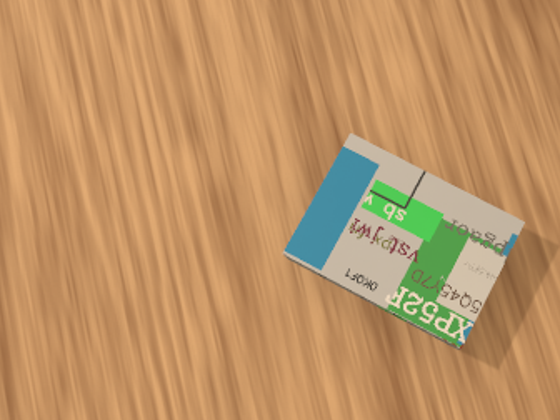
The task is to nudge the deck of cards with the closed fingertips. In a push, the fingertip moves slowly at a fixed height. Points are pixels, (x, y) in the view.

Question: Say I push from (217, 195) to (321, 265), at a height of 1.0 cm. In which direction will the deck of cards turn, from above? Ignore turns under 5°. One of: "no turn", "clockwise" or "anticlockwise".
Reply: anticlockwise
